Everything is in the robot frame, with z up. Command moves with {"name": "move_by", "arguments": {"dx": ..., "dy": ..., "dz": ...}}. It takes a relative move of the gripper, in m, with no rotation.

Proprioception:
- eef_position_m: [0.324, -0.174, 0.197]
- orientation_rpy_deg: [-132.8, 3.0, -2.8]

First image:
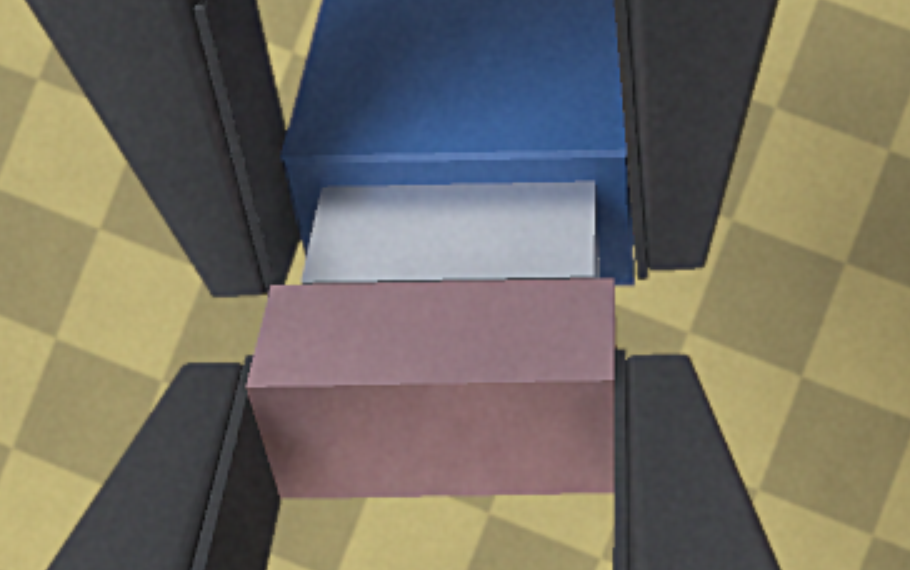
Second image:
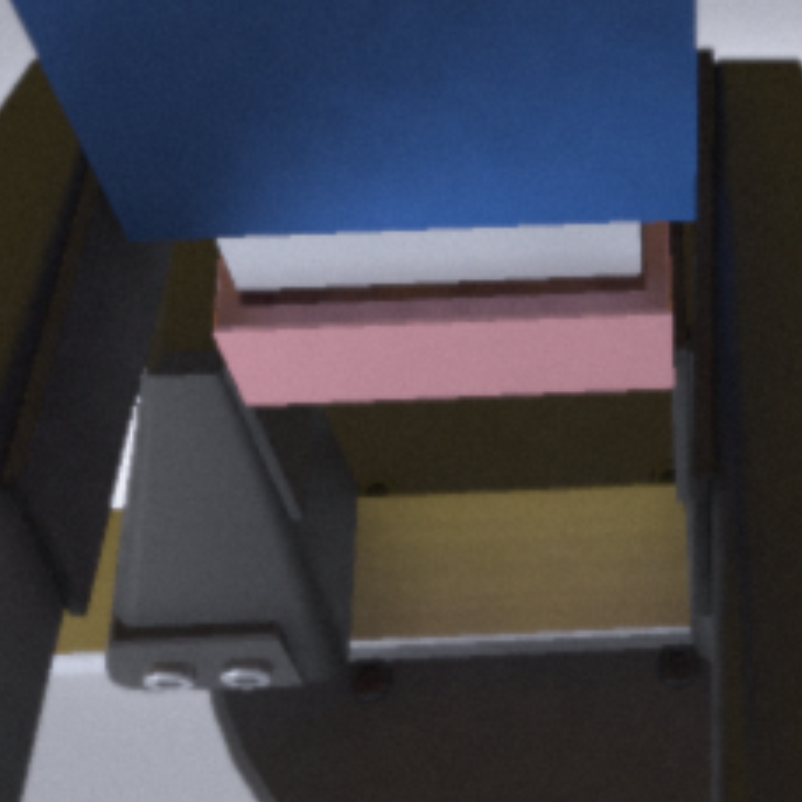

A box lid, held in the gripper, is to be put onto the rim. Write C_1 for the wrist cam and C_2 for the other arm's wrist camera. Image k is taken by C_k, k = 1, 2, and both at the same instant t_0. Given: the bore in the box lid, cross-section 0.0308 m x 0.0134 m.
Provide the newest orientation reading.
[-132.8, 3.0, -2.8]
